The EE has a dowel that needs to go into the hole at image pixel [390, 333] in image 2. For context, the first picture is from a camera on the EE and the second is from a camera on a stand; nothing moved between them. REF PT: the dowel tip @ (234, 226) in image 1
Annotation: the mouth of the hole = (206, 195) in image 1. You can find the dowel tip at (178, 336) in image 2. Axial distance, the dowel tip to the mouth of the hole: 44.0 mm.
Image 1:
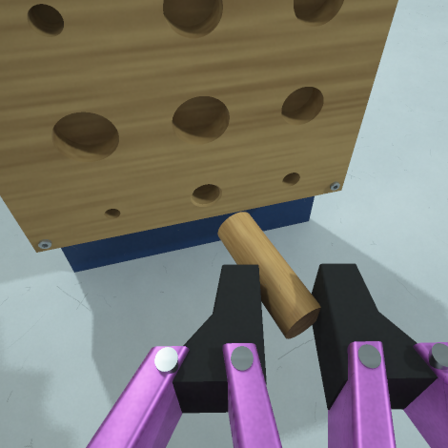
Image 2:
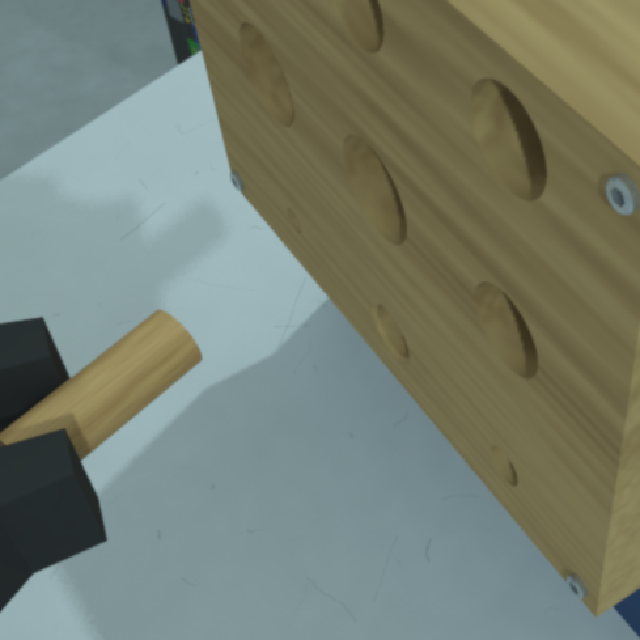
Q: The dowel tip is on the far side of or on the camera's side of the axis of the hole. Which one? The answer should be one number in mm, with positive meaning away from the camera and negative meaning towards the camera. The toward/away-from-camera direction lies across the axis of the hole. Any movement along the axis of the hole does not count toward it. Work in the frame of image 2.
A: -25.8
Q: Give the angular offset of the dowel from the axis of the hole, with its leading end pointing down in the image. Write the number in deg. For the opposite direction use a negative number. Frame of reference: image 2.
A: -12
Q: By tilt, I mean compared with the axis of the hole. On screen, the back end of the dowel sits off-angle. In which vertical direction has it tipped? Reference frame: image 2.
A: Down
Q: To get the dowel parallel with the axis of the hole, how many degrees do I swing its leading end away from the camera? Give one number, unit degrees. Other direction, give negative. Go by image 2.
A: -9
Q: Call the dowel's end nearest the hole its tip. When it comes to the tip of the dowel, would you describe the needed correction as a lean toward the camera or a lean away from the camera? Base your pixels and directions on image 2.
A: Toward
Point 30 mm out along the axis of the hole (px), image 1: (221, 248)
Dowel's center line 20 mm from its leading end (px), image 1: (270, 275)
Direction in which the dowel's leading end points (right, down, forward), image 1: [-0.51, -0.59, 0.62]
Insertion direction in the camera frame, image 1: [-0.26, -0.65, 0.71]
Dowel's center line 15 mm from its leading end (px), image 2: (114, 388)
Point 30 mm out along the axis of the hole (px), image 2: (268, 397)
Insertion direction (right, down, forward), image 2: [0.82, -0.46, 0.35]
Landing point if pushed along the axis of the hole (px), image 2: (383, 234)
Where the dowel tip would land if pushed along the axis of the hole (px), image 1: (206, 142)
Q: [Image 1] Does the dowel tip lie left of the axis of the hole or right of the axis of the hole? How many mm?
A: Right, 6.8 mm
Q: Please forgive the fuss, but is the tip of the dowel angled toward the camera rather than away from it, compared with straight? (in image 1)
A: Yes
